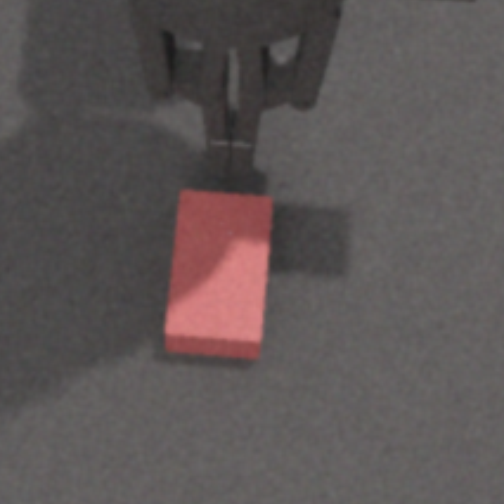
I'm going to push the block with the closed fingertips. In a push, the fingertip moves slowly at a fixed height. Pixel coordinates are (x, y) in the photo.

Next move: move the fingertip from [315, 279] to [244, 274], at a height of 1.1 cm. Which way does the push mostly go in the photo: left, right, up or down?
left

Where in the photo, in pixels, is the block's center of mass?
[219, 274]

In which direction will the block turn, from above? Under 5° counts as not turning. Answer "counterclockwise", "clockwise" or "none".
none
